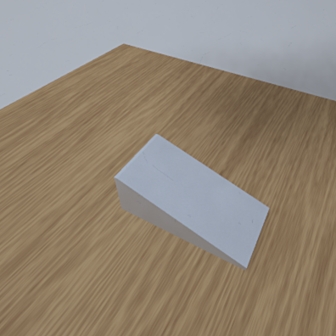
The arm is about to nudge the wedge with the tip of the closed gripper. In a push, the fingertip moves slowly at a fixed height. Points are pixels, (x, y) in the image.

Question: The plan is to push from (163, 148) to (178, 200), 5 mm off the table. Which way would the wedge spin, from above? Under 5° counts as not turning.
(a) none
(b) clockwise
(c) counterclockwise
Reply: c
